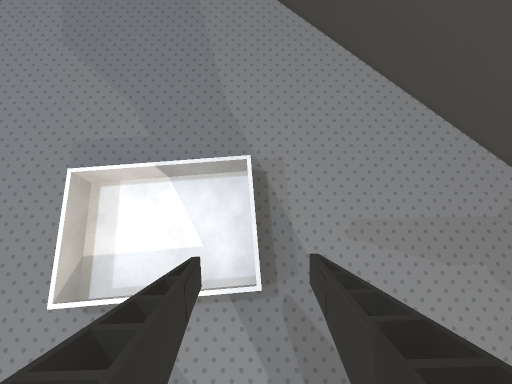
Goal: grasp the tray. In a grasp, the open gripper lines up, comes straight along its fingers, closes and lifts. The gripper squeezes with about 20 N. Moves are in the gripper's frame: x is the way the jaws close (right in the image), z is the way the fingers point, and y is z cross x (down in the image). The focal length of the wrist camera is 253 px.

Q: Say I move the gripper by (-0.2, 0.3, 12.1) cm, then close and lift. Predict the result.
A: It's held firmly, and lifts cleanly.
